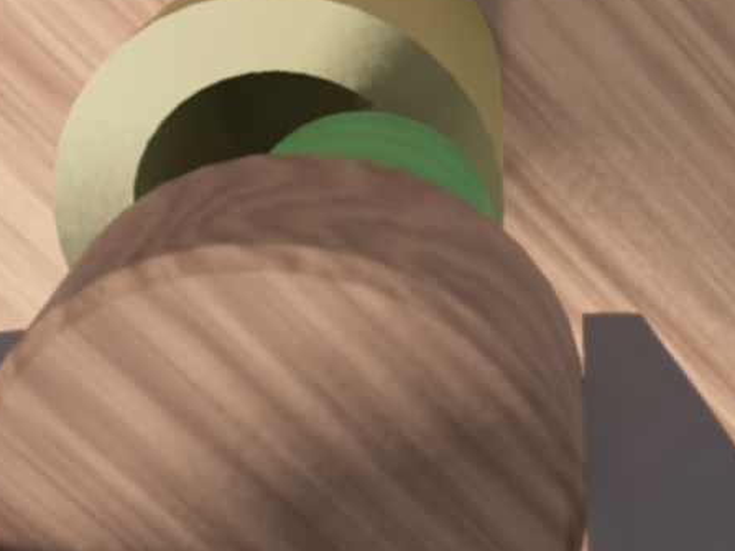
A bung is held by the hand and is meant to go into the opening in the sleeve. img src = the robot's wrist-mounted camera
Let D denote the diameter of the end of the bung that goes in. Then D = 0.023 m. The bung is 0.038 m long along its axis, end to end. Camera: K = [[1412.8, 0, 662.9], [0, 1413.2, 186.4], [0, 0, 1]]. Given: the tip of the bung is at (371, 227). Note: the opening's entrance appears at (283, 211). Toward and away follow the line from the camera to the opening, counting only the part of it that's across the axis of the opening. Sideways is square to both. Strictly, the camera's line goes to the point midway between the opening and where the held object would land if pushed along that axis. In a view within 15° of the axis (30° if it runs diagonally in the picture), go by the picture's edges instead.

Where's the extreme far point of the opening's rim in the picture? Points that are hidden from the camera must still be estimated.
(242, 337)
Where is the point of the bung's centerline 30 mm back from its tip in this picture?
(304, 444)
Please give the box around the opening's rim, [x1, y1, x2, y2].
[133, 70, 429, 343]
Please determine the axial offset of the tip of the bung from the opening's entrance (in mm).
6 mm
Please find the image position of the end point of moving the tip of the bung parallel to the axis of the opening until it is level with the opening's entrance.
(377, 201)
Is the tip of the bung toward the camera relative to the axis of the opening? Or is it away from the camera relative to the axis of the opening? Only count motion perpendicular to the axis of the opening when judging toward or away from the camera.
Toward
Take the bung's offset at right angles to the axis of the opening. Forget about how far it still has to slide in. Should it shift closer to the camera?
No
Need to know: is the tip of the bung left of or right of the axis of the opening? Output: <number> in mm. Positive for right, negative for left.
+7
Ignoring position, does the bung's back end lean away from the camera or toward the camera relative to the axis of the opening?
Away
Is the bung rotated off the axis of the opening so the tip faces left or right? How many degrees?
Right, 1 deg
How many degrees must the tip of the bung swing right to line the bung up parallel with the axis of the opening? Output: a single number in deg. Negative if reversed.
-1
